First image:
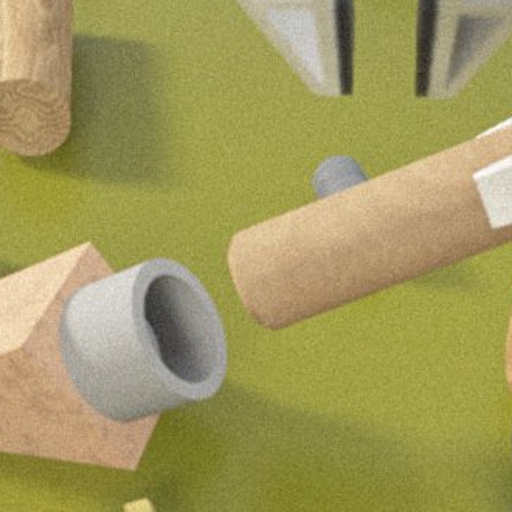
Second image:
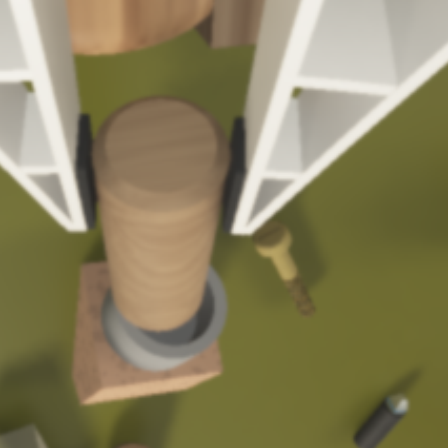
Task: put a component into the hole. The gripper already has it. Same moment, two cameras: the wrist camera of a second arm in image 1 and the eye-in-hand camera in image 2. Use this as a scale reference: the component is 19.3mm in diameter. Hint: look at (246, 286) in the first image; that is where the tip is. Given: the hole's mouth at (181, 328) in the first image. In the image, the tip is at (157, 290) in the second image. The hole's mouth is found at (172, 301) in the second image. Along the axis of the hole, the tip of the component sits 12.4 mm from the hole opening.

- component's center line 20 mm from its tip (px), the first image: (346, 247)
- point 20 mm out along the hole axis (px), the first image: (272, 295)
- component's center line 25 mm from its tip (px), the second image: (158, 244)
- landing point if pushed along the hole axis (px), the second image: (143, 304)
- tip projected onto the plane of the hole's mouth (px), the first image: (193, 305)
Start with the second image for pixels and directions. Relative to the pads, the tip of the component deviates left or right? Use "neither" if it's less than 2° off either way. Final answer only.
neither
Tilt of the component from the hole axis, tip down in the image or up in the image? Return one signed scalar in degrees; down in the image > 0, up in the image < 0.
+4
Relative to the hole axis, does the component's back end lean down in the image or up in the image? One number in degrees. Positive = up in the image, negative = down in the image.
+4
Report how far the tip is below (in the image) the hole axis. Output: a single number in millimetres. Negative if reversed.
+1.2
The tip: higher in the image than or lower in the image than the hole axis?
lower
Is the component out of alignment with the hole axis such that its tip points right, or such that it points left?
right
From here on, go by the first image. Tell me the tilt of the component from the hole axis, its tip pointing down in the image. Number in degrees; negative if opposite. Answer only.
+1
